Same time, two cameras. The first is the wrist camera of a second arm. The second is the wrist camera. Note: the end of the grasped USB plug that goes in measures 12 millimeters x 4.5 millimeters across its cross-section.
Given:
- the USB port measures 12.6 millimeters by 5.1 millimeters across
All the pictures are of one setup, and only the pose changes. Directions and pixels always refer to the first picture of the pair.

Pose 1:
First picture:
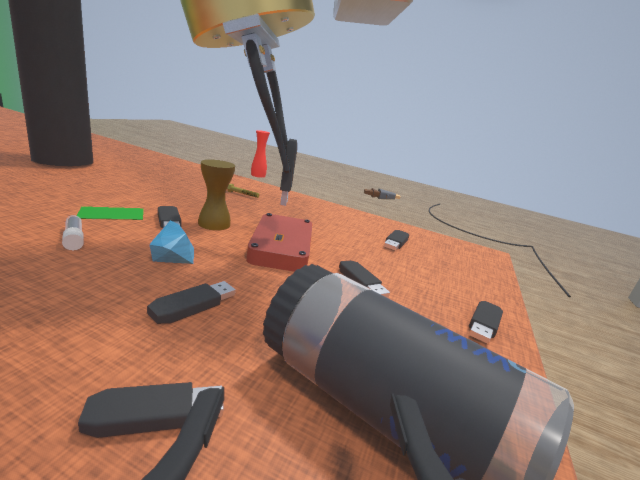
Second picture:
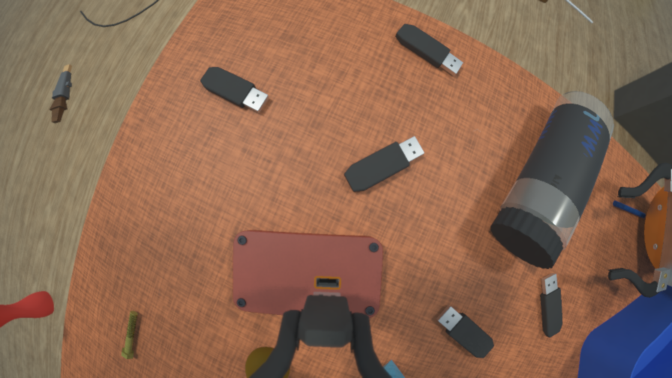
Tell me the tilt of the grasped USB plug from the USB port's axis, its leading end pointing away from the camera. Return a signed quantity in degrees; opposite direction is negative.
0

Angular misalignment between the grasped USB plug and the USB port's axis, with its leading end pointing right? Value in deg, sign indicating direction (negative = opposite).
0

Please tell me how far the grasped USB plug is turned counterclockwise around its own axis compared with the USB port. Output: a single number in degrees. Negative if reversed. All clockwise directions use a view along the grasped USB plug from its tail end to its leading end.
0
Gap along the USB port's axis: 29.4 mm

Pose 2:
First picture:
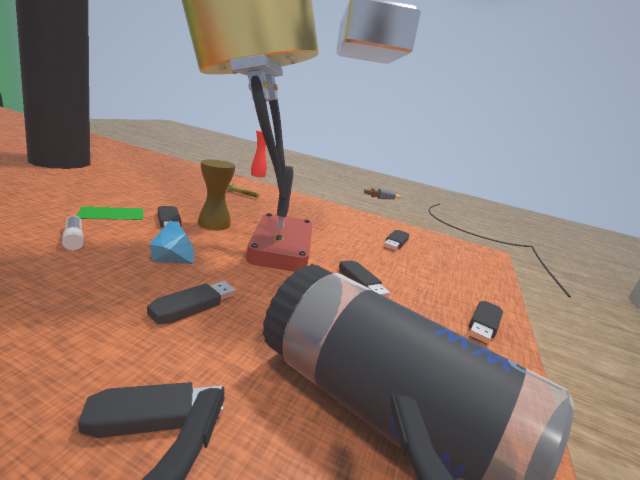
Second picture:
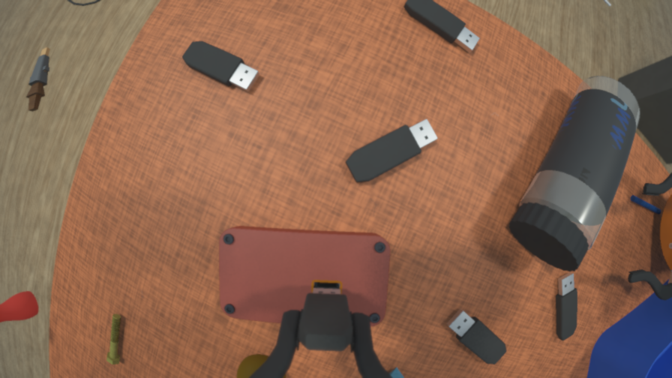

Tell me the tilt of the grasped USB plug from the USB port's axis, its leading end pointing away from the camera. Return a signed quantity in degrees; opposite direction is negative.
0

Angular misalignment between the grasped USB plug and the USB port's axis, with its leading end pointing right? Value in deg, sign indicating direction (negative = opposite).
0

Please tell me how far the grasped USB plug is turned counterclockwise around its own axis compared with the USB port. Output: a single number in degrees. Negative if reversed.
0
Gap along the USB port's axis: 8.9 mm

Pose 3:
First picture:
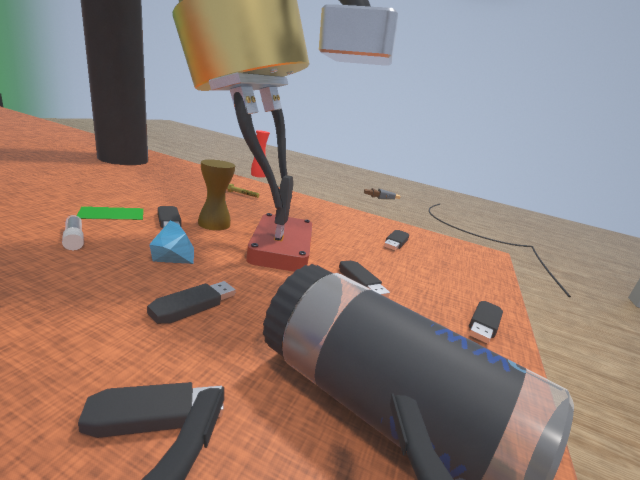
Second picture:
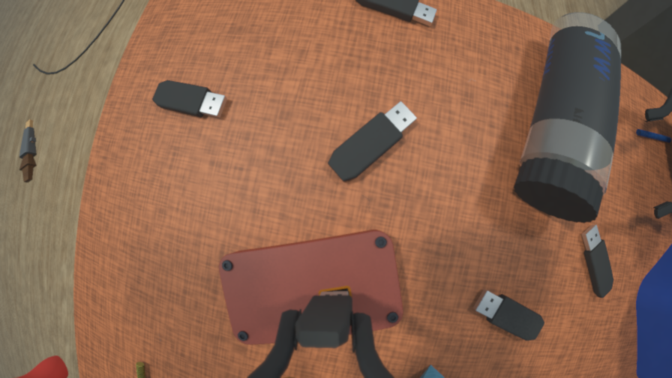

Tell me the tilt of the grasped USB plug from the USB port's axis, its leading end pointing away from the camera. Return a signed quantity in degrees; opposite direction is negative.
-3

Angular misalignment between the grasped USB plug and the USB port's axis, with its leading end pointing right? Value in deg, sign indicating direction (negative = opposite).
0

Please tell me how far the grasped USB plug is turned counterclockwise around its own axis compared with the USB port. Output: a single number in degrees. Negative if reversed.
-8
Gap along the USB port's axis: 1.3 mm
